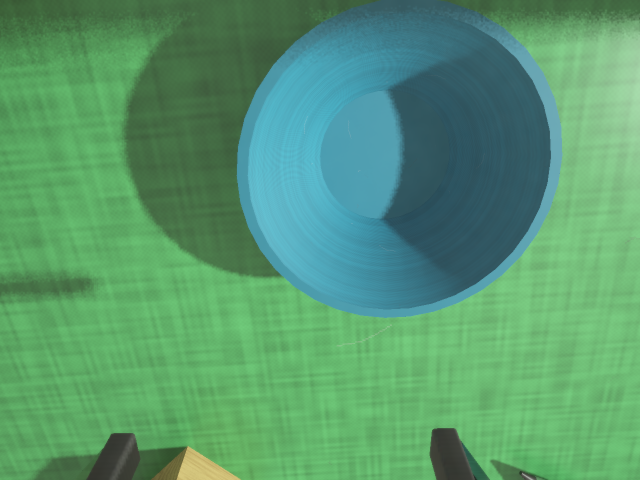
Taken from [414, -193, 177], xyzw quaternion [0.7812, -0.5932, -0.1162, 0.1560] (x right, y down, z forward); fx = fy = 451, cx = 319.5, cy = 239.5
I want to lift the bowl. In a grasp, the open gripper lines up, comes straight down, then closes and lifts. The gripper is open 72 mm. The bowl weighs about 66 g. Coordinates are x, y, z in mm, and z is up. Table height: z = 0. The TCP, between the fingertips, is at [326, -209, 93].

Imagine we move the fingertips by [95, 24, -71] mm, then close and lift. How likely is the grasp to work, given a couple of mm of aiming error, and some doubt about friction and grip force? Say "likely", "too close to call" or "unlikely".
unlikely

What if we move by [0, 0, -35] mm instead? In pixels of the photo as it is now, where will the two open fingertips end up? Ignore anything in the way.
[178, 358] and [405, 354]
